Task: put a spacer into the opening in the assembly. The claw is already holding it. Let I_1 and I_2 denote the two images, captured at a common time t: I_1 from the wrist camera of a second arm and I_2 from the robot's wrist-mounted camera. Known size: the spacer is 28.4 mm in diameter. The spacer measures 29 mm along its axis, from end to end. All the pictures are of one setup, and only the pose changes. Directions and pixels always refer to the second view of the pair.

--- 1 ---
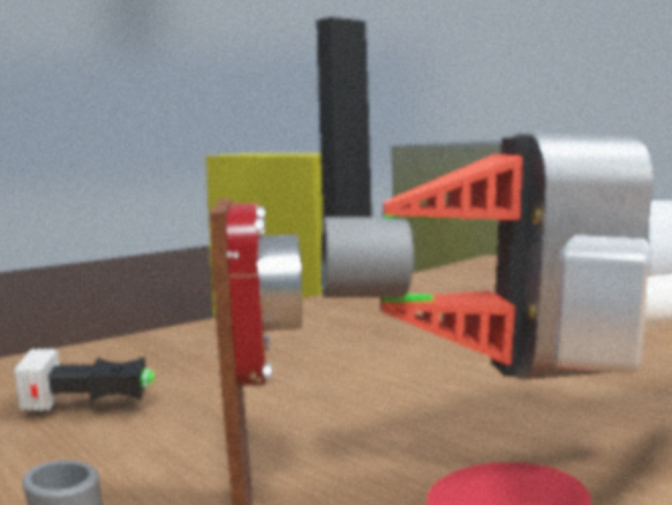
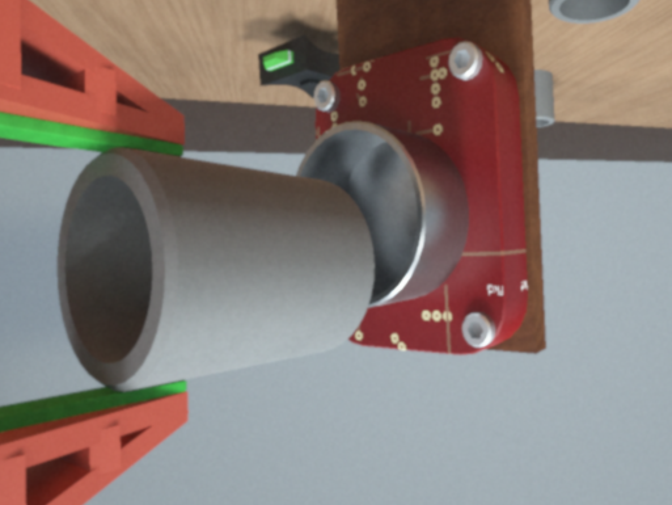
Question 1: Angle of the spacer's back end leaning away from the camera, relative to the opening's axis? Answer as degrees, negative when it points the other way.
1
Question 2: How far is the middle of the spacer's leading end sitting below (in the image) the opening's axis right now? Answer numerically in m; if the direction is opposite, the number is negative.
0.0083
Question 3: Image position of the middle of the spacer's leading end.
(311, 265)
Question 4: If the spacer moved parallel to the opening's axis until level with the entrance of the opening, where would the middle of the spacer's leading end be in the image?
(351, 262)

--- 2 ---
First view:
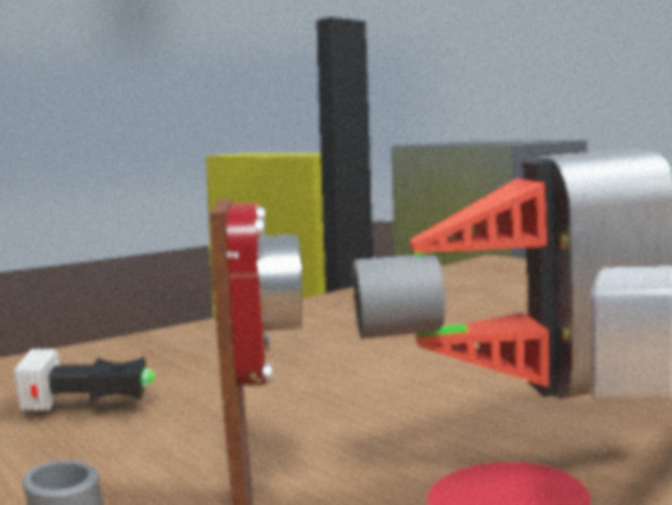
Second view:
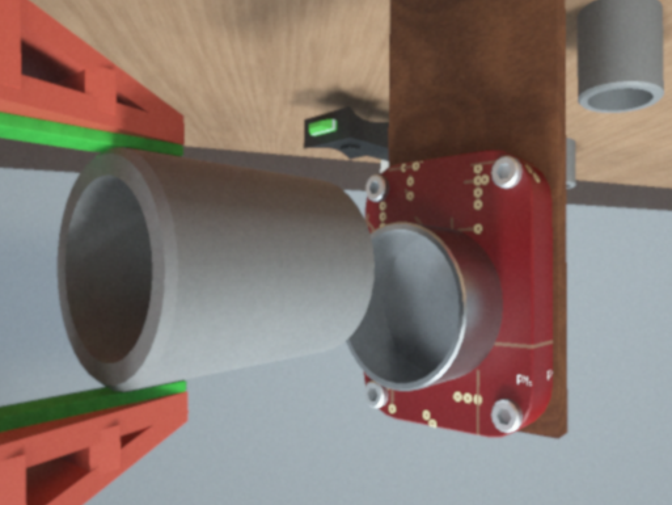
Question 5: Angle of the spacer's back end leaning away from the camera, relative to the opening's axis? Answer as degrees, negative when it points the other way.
-1
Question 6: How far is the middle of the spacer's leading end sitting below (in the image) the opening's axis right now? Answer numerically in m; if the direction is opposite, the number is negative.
-0.0076
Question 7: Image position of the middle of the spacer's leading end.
(311, 265)
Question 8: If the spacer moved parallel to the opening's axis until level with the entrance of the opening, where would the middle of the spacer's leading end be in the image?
(395, 267)

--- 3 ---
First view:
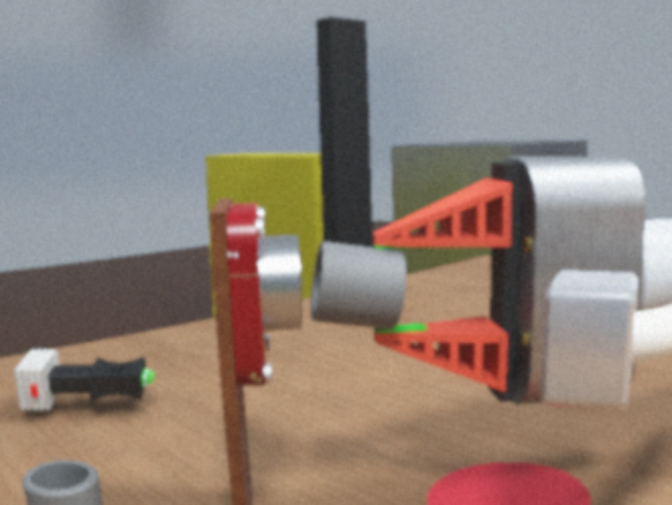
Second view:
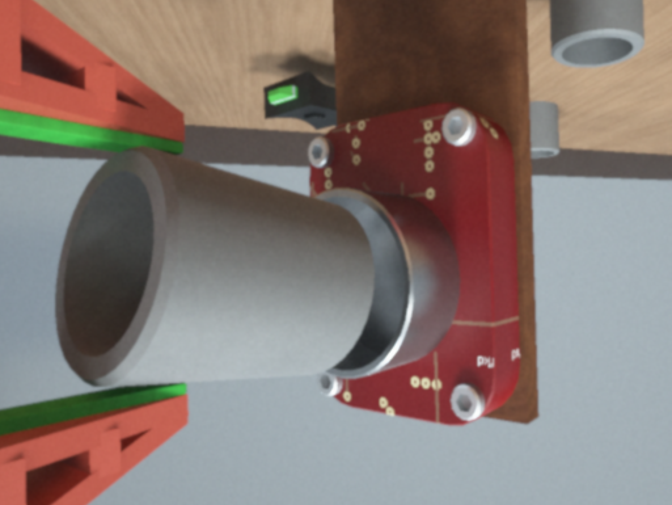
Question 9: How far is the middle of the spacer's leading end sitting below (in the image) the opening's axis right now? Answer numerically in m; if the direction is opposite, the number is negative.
0.0001
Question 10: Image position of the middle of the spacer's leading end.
(311, 286)
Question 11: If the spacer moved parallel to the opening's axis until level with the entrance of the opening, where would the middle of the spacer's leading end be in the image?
(339, 284)

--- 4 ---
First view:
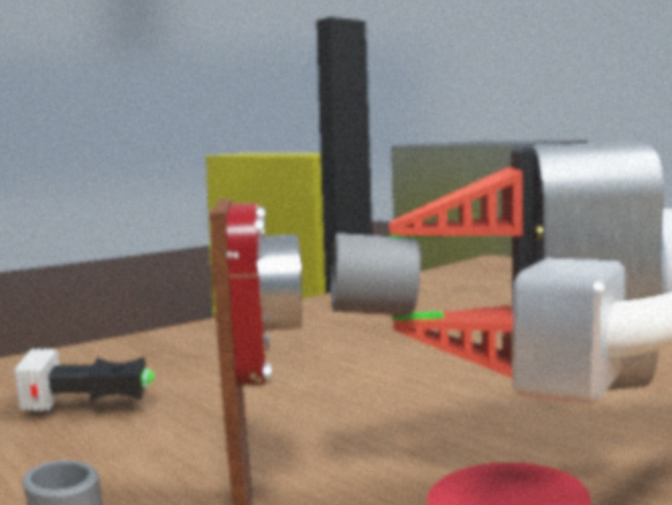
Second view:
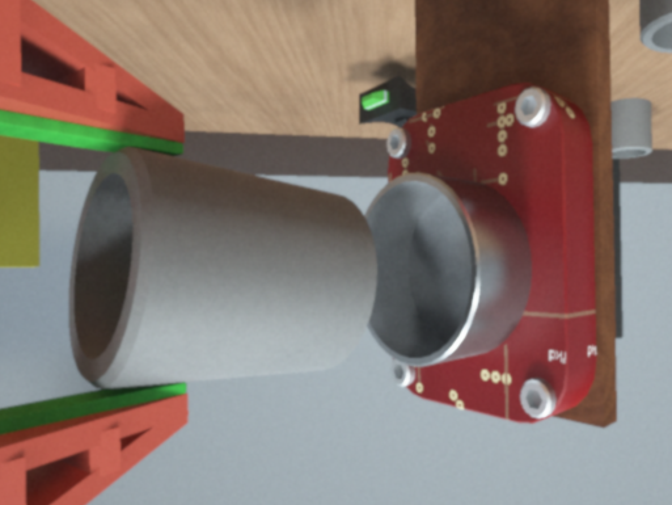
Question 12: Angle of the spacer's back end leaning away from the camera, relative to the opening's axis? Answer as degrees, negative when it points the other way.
-3
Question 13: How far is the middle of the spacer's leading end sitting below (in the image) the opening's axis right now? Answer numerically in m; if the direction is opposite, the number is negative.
0.0013
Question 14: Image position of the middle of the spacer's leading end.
(320, 280)
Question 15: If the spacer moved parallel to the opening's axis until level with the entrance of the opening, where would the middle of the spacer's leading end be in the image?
(386, 277)

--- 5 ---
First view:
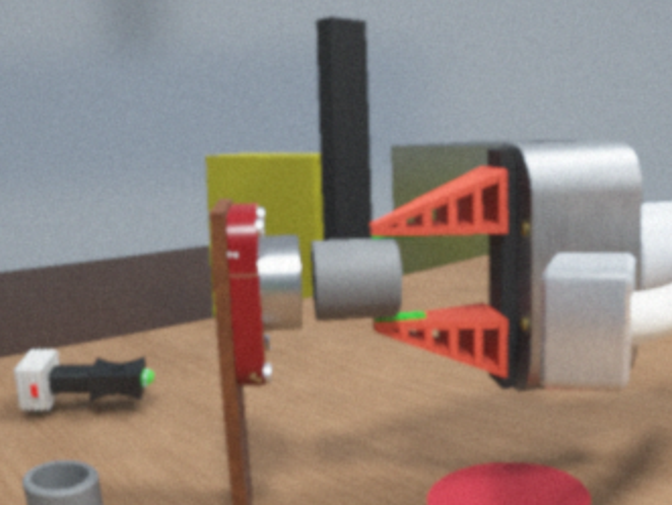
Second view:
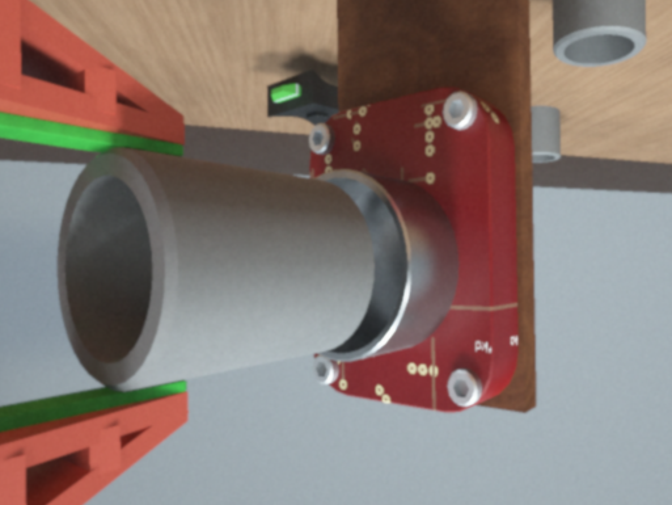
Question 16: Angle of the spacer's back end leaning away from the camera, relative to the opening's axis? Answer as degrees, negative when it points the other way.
0
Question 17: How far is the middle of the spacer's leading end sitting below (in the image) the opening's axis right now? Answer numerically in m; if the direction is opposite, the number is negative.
0.0000
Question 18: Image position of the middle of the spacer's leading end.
(311, 265)
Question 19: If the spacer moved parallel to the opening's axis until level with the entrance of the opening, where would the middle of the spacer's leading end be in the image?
(335, 265)
